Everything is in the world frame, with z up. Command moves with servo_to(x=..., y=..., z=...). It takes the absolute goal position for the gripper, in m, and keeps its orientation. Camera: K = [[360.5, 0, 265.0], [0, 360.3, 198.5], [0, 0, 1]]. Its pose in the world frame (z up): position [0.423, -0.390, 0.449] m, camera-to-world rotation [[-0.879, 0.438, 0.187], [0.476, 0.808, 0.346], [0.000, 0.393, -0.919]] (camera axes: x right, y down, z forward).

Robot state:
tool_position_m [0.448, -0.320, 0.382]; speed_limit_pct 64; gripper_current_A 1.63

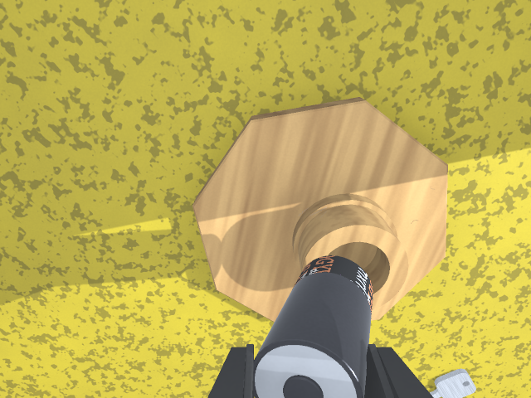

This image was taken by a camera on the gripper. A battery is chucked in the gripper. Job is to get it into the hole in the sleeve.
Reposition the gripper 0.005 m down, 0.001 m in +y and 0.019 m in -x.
servo_to(x=0.429, y=-0.319, z=0.377)
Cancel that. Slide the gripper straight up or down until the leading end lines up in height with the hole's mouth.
servo_to(x=0.448, y=-0.320, z=0.371)
